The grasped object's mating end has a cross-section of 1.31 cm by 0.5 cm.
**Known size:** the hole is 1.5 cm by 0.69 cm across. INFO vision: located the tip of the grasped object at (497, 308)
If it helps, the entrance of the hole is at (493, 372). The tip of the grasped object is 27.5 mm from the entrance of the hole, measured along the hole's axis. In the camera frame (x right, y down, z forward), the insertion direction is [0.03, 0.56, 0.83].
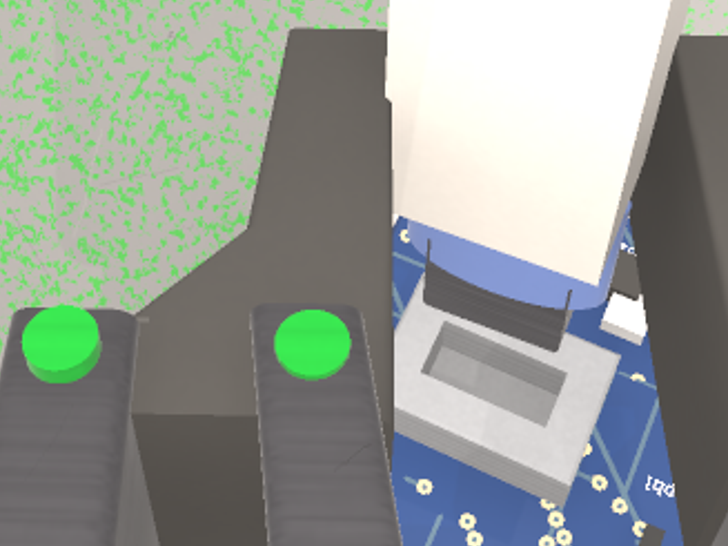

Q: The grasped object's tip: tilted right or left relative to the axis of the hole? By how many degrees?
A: 0 deg
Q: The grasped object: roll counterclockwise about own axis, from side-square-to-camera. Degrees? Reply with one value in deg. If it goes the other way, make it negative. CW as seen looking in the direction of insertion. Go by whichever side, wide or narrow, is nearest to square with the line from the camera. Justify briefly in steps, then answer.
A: Across its tip, its midline runs from (435, 285) to (561, 331)
Square to the camera, that would run from (431, 295) to (564, 320)
So it's rolled about 12° clockwise
Answer: -12
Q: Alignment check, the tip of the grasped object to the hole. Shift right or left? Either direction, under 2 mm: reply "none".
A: none
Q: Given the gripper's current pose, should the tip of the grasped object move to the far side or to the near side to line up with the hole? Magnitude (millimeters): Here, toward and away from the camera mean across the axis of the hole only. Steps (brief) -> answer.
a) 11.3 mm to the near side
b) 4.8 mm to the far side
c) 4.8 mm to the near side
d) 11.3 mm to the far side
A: Tip at (497, 308), hole at (493, 372)
Gap along the axis ≈ 27.5 mm
Pushed straight in, it lands at (480, 412)
Its miss has a component of 41.2 px to the near side
Scale that way ≈ 8.62 px/mm
Offset = 41.2 / 8.62 = 4.8 mm
Answer: b
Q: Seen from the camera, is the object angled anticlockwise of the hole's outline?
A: Yes
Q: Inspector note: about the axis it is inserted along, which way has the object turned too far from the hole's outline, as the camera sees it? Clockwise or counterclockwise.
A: counterclockwise
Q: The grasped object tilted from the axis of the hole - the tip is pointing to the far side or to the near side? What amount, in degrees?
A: 9 deg to the near side
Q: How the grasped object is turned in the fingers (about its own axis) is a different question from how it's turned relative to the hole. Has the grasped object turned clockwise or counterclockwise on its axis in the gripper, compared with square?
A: Clockwise
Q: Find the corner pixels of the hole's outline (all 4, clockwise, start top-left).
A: (444, 320), (567, 373), (545, 427), (420, 372)
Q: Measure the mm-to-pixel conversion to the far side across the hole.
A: 8.5
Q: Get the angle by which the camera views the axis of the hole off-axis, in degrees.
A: 22
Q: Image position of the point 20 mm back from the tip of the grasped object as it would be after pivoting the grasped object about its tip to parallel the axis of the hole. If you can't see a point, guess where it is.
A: (514, 205)
